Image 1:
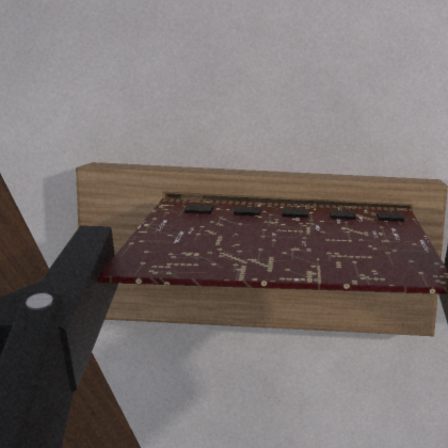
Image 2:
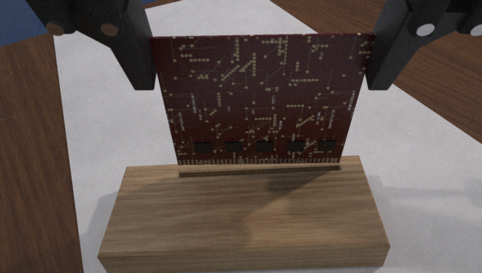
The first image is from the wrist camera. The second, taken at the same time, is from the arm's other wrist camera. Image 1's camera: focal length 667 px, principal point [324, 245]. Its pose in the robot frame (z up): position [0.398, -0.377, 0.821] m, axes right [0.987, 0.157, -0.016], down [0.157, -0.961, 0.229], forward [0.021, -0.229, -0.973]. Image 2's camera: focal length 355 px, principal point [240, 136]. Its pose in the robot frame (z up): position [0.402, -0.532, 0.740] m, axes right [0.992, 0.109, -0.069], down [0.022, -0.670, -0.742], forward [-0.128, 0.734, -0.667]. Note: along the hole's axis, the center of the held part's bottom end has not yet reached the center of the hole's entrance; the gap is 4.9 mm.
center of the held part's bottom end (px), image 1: [287, 205]
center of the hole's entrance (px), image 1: [287, 204]
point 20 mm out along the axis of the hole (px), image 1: [282, 216]
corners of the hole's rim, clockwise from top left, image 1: [164, 193], [410, 206], [409, 215], [164, 203]
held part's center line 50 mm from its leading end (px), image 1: [282, 257]
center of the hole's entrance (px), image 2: [258, 170]
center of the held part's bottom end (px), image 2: [258, 162]
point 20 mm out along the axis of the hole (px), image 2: [256, 140]
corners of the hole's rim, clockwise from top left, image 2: [179, 172], [338, 164], [340, 169], [178, 176]
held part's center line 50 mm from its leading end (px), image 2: [260, 79]
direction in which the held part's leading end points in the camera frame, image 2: [0.02, 0.69, 0.73]
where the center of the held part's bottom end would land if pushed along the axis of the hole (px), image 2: [258, 169]
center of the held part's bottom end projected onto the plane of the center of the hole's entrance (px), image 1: [288, 203]

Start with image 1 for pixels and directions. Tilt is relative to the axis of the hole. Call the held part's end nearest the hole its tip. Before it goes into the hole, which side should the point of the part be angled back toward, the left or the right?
It should be angled back toward the right.

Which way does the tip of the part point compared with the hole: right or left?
Left

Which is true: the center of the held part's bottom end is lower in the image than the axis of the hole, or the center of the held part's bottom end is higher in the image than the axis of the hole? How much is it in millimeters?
higher, 0.6 mm

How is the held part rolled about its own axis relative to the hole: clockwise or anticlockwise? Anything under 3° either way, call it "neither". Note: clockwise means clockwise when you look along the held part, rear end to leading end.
neither

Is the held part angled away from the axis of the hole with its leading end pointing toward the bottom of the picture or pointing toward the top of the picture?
up

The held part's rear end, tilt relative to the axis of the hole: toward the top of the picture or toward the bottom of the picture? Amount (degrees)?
down, 5°

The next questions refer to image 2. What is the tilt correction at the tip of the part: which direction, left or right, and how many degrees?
Right, 3°

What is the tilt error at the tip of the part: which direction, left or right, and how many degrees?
Left, 3°
